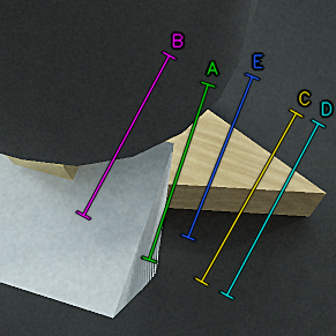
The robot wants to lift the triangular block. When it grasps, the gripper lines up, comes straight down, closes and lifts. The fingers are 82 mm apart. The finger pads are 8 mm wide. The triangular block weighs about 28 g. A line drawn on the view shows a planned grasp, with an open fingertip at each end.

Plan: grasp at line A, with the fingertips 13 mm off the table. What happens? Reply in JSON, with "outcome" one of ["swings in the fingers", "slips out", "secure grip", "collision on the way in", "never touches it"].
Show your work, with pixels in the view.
Open fingertips: (149, 259) and (208, 84)
Way in: clear.
The fingers overlap it by 16 mm from their tips.
Width at the pads: 38 mm
Once gripped, the pads press on it about 20° from head-on.
Weight: about 28 g
Center of mass: (204, 164), 10 mm horizontally from the middle of where it's gripped
The pads can hold that.
Answer: {"outcome": "secure grip"}
